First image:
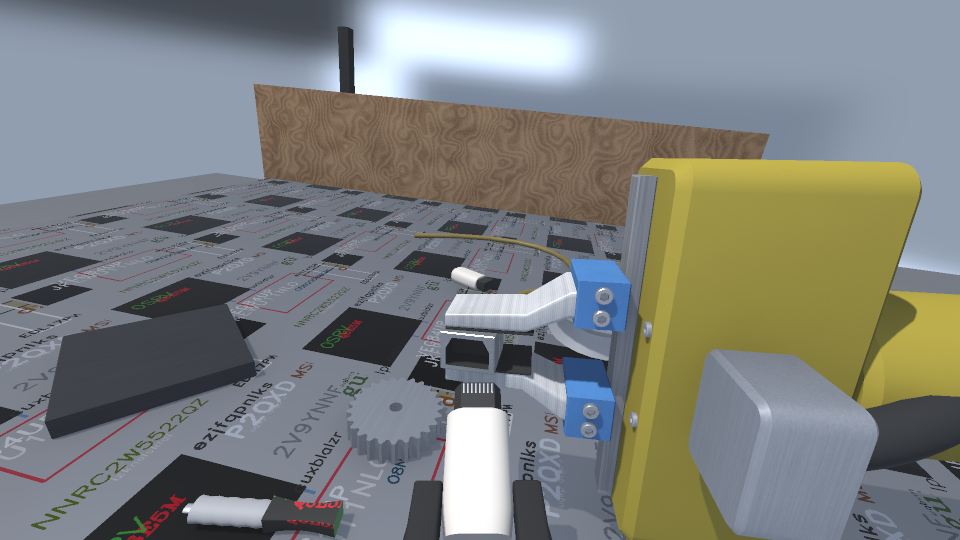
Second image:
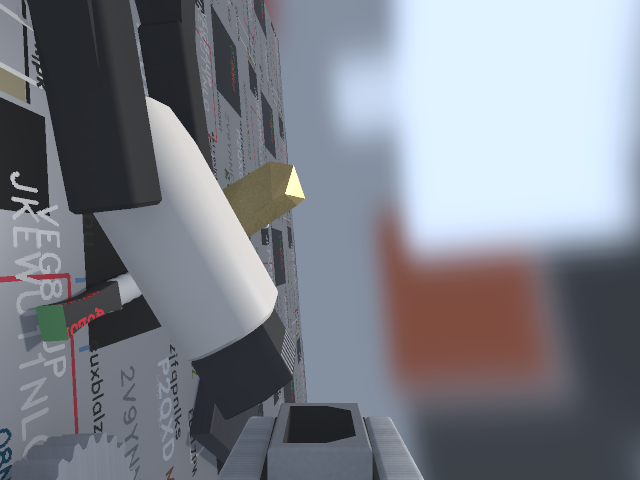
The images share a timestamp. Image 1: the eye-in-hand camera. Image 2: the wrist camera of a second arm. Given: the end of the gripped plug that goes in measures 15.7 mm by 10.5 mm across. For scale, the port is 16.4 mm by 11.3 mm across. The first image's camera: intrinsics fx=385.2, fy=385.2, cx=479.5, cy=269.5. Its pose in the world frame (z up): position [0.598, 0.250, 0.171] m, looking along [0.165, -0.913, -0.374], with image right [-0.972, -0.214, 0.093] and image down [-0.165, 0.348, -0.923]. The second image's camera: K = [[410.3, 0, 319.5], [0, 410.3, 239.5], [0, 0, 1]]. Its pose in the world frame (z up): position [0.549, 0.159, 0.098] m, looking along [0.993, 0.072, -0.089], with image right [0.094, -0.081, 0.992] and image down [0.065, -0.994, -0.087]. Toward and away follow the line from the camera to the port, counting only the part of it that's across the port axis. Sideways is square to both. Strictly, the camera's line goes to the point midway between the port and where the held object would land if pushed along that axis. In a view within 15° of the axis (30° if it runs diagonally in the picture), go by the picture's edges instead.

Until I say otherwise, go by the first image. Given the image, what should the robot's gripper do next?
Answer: Swing the gripped plug's tail end 20° to the left and 23° toward the viewer, pivoting on its tip. Turn it 2° anticlockwise, as seen from its tail end. Move the gripped plug 0.87 cm to the left and 0.59 cm toward the viewer. Then push it straight in.
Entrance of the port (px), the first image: [466, 353]
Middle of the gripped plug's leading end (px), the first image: [477, 389]
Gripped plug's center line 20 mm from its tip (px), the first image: [477, 449]
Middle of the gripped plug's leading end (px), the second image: [265, 377]
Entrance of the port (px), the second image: [319, 422]
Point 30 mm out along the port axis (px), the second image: [319, 246]
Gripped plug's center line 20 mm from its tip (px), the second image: [201, 267]
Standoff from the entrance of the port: 0.91 cm
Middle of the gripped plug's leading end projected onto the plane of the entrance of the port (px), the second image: [265, 437]
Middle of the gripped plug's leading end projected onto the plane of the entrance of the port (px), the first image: [482, 376]
